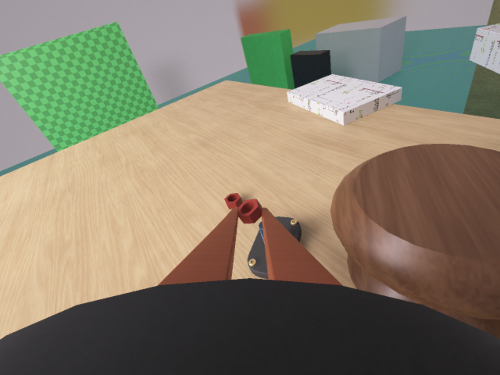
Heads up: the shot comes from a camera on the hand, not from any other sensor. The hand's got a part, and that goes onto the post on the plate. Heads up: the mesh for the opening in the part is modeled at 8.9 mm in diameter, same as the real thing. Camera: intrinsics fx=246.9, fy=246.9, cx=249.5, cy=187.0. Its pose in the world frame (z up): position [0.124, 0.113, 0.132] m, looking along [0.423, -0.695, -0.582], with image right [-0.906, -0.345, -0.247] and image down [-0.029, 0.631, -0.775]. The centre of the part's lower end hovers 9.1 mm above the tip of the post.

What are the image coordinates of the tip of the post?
[264, 224]
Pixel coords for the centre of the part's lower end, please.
[253, 215]
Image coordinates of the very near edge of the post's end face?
[266, 228]
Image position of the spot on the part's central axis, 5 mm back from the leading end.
[249, 209]
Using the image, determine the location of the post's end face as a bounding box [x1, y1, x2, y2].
[258, 219, 270, 229]
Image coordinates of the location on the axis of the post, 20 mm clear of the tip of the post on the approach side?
[257, 199]
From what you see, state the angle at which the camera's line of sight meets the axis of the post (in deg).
45
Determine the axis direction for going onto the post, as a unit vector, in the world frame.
[0.00, 0.00, -1.00]
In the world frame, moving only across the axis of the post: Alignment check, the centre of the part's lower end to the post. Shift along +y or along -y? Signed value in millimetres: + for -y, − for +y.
2
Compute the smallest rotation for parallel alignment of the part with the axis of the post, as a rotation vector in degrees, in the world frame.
[5, -14, 0]
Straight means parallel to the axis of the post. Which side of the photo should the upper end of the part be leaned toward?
The right.
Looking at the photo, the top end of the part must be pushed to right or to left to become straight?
right
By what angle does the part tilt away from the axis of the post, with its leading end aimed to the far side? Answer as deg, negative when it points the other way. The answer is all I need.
-3
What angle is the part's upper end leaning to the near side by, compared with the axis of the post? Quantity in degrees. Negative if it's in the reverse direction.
-3
